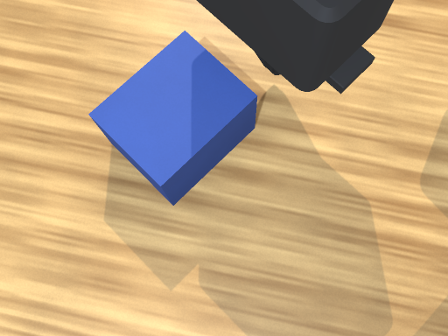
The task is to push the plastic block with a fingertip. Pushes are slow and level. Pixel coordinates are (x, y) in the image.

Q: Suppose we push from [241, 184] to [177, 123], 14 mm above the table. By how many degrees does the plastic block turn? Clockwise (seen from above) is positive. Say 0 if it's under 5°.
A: 0
